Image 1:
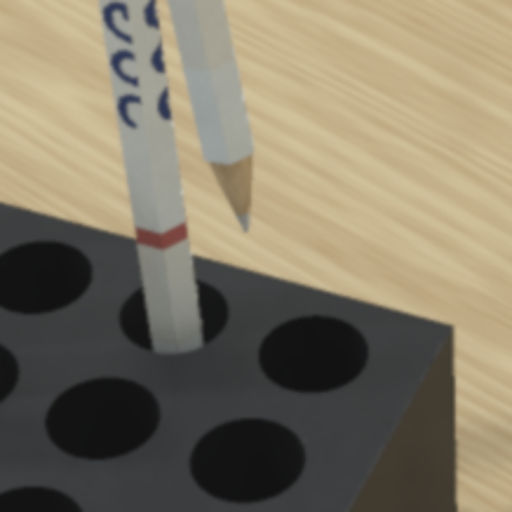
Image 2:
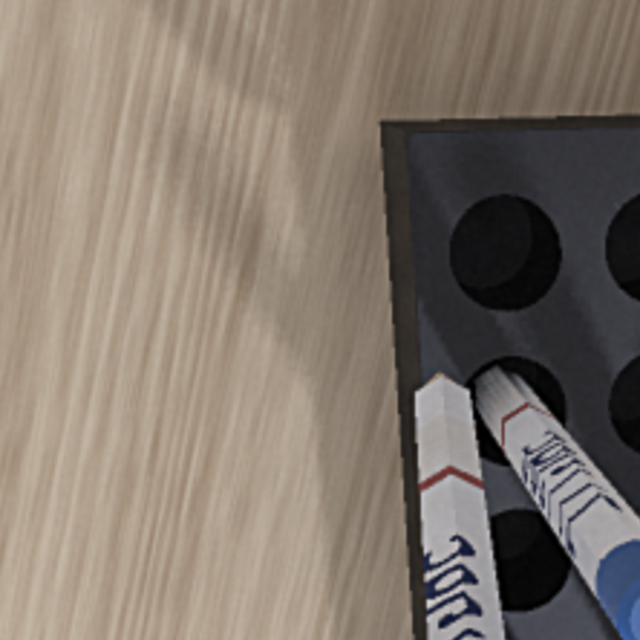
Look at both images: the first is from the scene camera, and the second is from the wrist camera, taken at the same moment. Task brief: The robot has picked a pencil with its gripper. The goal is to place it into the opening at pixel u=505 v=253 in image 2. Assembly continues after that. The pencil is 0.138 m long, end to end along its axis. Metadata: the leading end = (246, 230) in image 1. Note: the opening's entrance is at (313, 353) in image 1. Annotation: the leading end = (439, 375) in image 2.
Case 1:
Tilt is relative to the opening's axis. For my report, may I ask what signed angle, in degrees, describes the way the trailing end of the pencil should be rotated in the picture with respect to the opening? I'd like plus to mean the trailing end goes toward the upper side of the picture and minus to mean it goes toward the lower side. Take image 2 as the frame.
+8°
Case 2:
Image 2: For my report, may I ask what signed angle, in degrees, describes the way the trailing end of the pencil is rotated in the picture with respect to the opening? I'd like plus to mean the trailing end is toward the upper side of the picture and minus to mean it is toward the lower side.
-8°
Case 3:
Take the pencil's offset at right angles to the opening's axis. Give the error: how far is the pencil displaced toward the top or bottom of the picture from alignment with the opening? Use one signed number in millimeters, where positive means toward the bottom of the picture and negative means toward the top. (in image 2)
+14.8 mm
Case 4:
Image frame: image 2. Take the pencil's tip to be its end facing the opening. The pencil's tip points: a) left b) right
b
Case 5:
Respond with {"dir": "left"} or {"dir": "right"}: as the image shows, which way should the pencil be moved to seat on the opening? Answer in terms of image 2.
{"dir": "right"}
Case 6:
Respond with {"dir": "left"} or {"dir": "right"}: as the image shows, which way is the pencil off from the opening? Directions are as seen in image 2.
{"dir": "left"}
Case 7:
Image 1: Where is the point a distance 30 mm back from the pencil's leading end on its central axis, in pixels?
(206, 48)
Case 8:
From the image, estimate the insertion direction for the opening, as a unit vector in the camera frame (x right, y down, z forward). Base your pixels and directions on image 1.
[-0.04, 0.67, 0.75]
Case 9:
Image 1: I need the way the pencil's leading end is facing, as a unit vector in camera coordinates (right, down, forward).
[0.07, 0.74, 0.67]
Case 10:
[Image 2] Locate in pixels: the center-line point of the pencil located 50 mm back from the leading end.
(452, 507)
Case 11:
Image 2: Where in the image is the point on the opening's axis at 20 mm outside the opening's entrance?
(524, 268)
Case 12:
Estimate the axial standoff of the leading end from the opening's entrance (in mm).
9.5 mm
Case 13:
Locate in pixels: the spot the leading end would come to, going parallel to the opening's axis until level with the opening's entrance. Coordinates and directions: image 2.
(433, 365)
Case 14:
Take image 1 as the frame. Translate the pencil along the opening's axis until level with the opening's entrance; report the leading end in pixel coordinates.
(251, 278)
